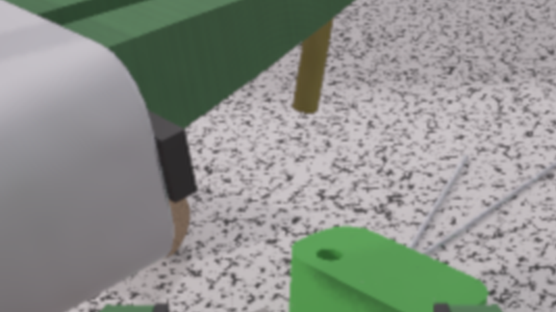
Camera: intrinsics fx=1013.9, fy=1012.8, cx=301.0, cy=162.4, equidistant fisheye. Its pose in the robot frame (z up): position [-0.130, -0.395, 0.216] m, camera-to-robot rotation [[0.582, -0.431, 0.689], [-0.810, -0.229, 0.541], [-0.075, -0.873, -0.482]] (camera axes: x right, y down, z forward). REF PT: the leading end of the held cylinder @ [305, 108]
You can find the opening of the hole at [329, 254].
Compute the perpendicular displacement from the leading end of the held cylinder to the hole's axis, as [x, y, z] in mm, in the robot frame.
[13.1, -3.0, -2.4]
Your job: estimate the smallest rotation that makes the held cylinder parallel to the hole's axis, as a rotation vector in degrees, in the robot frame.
[-7, 0, 1]
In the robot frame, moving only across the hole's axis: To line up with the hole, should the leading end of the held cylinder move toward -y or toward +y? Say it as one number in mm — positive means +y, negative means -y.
-3
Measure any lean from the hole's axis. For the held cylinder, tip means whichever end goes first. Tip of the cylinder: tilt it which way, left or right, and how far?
6° to the right
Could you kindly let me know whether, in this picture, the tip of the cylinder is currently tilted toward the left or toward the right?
The tip is tilted toward the left.
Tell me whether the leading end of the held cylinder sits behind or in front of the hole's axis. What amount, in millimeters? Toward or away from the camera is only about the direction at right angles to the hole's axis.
In front, 9 mm
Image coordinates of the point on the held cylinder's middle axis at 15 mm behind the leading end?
[313, 59]
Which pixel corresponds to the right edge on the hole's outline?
[342, 255]
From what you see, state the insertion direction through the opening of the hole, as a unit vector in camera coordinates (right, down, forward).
[-0.05, 0.93, 0.37]
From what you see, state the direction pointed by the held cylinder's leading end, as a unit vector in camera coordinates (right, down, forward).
[-0.15, 0.89, 0.43]
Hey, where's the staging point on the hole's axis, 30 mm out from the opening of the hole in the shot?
[335, 164]
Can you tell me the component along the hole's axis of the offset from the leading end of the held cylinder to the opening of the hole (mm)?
50 mm
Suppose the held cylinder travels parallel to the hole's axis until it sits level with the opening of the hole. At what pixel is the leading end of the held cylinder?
[296, 266]
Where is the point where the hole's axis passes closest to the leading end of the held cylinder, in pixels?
[340, 100]
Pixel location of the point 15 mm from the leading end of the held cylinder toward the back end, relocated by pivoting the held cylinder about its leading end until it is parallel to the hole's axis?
[307, 57]
